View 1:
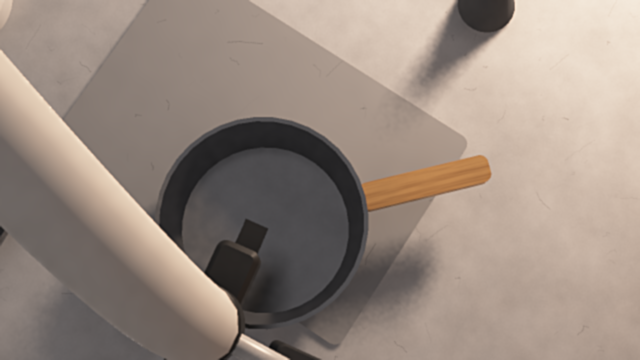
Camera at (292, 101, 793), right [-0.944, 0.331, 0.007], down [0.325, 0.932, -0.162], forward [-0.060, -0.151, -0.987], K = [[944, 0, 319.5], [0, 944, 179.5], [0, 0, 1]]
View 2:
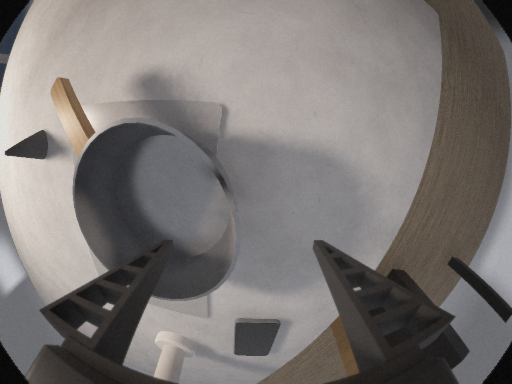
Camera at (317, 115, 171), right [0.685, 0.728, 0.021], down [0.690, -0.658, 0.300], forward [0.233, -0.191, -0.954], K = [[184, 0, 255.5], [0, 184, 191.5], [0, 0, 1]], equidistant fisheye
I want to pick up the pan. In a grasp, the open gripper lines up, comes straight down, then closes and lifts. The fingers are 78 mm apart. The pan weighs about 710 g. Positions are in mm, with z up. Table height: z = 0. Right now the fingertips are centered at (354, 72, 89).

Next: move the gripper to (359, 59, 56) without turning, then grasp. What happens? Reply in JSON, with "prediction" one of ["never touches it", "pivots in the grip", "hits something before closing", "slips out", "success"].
{"prediction": "pivots in the grip"}
